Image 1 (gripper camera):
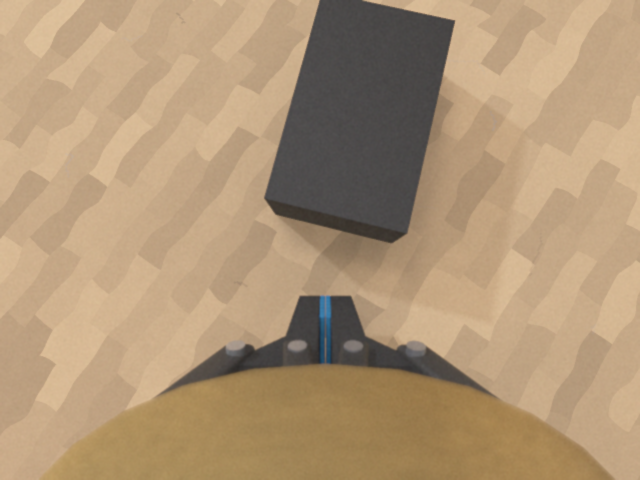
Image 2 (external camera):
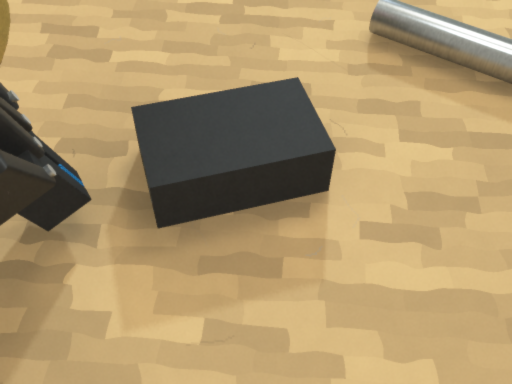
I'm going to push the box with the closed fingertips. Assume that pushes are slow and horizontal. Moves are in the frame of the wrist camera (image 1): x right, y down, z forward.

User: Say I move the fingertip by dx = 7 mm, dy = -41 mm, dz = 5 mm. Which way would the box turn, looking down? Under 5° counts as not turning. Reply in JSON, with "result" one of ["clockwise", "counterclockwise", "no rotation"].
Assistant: {"result": "no rotation"}

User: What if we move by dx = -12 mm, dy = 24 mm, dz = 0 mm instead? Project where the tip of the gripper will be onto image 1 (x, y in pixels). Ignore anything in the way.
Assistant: (293, 391)

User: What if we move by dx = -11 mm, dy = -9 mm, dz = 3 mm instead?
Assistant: (296, 296)
